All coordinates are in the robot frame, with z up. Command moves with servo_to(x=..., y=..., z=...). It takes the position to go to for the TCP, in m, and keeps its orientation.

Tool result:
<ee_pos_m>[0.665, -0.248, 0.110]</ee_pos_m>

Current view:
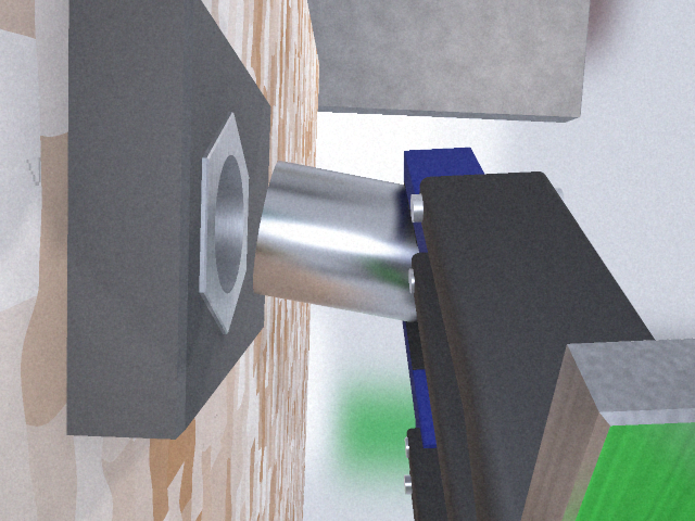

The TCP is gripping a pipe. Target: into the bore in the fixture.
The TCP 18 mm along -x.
servo_to(x=0.647, y=-0.248, z=0.110)
